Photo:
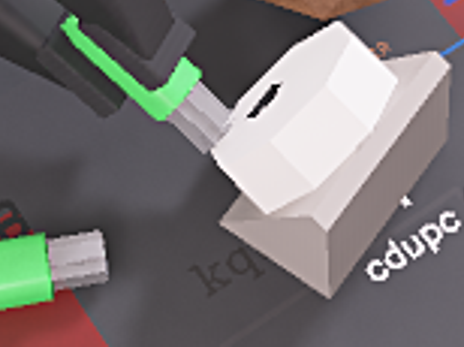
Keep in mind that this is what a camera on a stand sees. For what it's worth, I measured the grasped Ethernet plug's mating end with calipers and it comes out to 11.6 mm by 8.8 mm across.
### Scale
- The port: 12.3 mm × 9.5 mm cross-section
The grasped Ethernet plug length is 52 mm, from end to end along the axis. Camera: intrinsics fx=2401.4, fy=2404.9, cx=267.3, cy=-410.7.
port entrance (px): (264, 100)
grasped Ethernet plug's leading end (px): (221, 135)
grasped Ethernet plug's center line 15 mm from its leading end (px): (180, 98)
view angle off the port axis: 74 deg
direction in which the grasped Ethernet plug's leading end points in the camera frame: [0.74, 0.68, 0.01]
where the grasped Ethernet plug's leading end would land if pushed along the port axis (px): (223, 137)
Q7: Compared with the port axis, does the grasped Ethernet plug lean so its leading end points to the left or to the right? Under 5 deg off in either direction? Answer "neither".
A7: neither
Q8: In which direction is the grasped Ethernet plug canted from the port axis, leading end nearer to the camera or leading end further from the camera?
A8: nearer
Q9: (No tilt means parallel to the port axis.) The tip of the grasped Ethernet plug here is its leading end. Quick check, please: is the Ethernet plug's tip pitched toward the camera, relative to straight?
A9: Yes
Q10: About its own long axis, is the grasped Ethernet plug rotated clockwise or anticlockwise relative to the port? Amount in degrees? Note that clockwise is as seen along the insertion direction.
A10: Unclear from this view: somewhere between 5 deg clockwise and 28 deg anticlockwise. I'd look again from closer, or from another side.
